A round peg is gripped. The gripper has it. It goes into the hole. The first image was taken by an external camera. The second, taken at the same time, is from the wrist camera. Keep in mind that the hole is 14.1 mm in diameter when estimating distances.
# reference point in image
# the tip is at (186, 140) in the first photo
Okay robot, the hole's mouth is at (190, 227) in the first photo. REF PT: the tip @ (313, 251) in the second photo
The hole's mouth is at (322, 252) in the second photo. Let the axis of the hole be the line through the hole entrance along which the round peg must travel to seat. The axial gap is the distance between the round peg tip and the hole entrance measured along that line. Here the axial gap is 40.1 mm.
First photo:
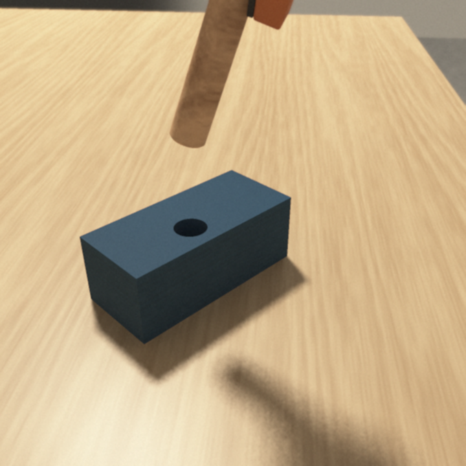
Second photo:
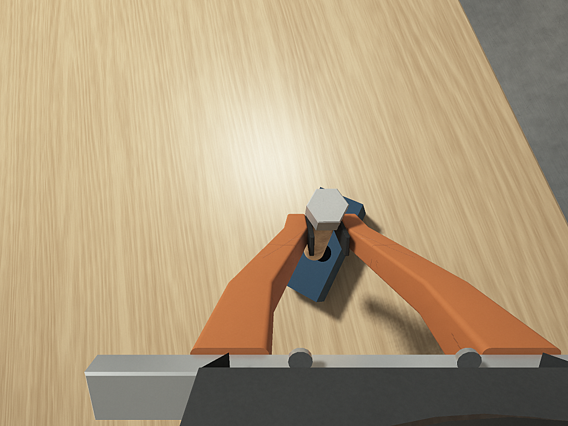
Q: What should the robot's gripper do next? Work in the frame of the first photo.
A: Swing the round peg's back end 19° left, pivoting on its tip. Shift the round peg 0.38 cm to the far side. Then guide it straight in.
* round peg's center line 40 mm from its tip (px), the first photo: (220, 32)
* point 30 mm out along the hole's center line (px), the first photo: (187, 161)
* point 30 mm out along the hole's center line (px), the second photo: (314, 248)
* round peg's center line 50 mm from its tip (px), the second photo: (321, 225)
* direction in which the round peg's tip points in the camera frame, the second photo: [0.00, 0.38, 0.92]
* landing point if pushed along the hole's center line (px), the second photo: (324, 257)
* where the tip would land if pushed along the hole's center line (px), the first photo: (191, 232)

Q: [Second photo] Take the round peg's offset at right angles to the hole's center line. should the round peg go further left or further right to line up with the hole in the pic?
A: further left

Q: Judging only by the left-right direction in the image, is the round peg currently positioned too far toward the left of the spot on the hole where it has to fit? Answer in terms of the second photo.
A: No

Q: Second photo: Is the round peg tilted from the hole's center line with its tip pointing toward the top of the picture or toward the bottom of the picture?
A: down

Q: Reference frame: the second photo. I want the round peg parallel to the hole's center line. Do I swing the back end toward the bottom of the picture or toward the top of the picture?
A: down

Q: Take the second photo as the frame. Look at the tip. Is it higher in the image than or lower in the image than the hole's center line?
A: lower

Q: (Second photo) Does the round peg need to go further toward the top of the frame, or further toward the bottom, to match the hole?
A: Further toward the top
